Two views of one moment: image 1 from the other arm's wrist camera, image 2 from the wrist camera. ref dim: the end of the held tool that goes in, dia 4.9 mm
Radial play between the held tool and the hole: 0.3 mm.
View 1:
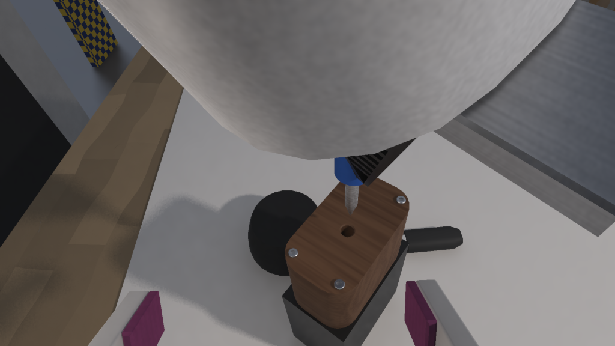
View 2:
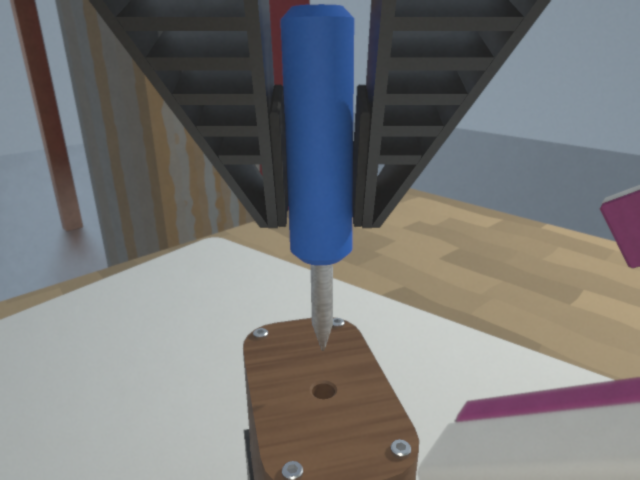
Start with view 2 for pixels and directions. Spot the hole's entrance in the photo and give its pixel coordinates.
(323, 389)
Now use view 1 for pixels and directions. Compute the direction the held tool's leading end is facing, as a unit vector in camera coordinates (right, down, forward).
[0.05, 0.67, 0.74]
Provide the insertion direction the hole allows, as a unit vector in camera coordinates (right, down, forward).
[0.07, 0.64, 0.77]
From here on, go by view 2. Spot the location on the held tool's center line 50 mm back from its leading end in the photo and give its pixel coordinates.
(319, 132)
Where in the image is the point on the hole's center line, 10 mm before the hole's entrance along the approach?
(323, 355)
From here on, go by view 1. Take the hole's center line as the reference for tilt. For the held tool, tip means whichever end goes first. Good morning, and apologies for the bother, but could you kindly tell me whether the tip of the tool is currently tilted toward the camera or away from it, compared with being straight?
Toward
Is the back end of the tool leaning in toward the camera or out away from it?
away
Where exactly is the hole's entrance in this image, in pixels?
(347, 230)
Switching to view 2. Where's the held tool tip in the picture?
(322, 350)
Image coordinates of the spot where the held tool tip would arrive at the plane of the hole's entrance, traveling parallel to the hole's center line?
(322, 385)
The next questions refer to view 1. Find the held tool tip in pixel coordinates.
(350, 214)
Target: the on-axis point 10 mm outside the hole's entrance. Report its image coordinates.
(347, 217)
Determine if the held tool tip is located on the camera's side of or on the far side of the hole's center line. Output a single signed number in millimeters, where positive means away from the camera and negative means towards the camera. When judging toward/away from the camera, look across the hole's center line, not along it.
1.2
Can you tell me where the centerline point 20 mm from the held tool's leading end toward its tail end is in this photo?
(352, 181)
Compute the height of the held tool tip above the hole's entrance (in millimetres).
10.3 mm
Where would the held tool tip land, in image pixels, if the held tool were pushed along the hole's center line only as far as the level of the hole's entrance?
(349, 228)
